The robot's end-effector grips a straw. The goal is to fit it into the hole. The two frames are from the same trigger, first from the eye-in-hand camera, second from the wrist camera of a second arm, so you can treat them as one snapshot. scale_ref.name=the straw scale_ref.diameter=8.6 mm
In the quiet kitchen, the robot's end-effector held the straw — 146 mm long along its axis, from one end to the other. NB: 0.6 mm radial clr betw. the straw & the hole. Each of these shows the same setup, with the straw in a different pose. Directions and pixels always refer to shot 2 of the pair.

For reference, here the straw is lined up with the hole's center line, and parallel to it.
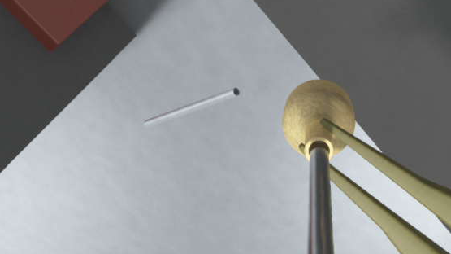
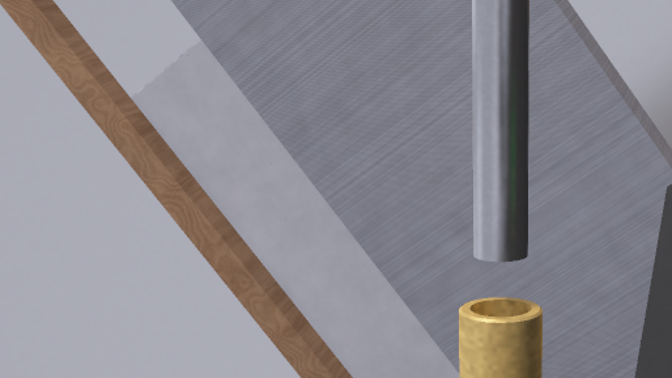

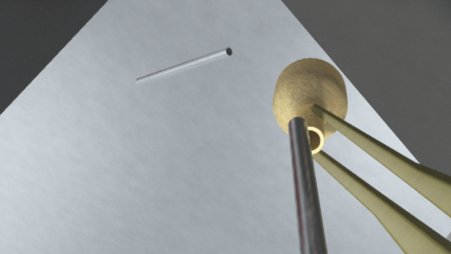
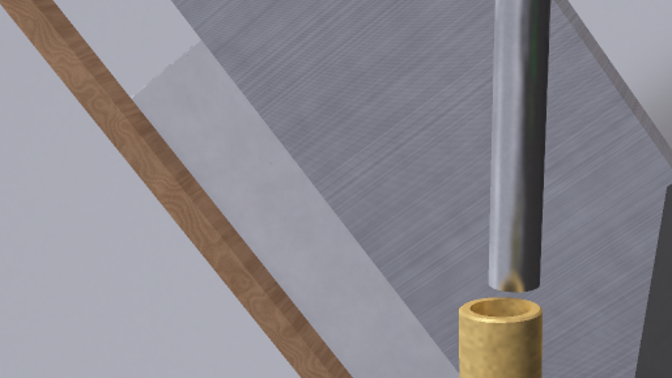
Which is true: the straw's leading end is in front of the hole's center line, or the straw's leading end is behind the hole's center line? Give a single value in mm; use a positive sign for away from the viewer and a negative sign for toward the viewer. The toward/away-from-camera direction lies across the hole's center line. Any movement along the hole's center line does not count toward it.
8.6
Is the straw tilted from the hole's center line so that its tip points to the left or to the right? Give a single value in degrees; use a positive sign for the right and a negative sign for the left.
-1.5
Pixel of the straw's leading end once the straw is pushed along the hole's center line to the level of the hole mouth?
[514, 293]
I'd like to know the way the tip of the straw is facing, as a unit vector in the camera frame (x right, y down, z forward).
[-0.03, 0.94, 0.33]

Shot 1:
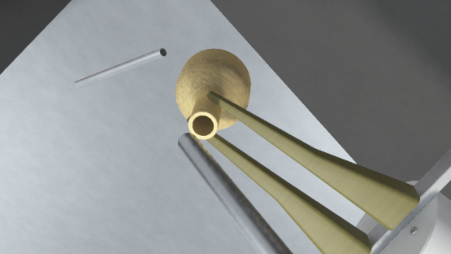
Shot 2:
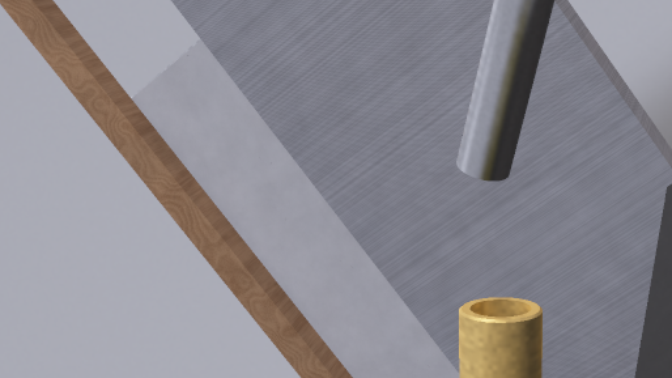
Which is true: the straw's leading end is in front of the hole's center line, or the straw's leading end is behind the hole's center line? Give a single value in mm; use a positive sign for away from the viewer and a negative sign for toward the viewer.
3.3
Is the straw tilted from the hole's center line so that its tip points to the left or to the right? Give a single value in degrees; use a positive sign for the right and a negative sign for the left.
-12.8
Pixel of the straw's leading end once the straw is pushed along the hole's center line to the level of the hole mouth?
[483, 302]
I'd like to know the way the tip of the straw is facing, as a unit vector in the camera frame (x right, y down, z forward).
[-0.22, 0.82, 0.52]

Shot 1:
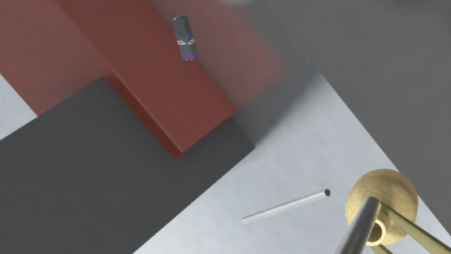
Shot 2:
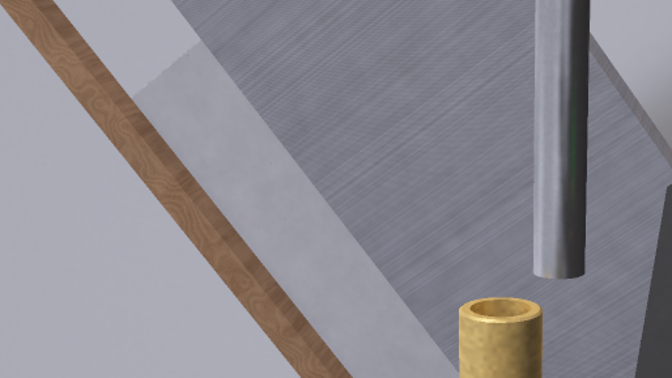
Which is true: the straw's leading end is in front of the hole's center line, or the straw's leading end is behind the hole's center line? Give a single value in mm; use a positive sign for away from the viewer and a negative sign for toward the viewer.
8.6
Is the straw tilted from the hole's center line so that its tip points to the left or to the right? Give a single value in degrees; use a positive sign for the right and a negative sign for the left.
0.0
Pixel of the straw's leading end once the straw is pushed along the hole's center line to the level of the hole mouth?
[558, 293]
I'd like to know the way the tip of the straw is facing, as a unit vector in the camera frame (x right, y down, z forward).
[0.00, 0.96, 0.27]

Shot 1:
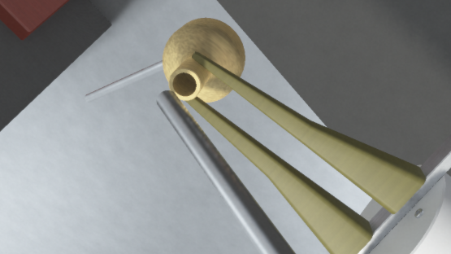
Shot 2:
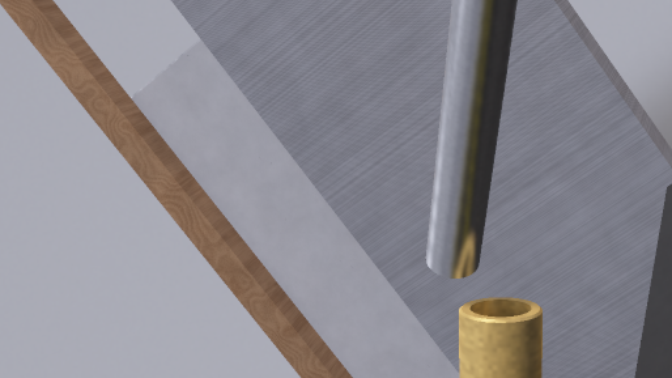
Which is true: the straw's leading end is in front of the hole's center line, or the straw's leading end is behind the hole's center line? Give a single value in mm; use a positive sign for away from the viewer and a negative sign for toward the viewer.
1.8
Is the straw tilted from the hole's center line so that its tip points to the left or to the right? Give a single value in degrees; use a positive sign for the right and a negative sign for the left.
-6.2
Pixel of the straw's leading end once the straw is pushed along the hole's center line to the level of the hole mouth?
[453, 305]
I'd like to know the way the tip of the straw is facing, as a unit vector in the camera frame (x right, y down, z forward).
[-0.12, 0.71, 0.70]
